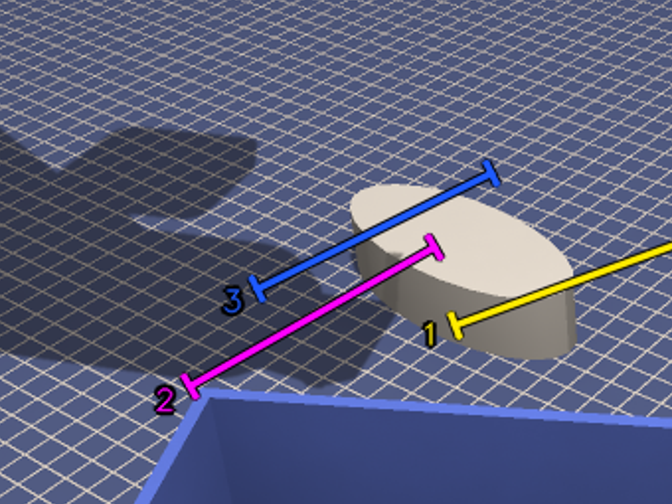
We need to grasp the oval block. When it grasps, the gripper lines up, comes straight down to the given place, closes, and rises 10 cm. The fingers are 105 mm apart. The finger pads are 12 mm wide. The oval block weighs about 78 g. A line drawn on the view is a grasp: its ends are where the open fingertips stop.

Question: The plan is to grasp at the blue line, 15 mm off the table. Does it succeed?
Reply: Yes
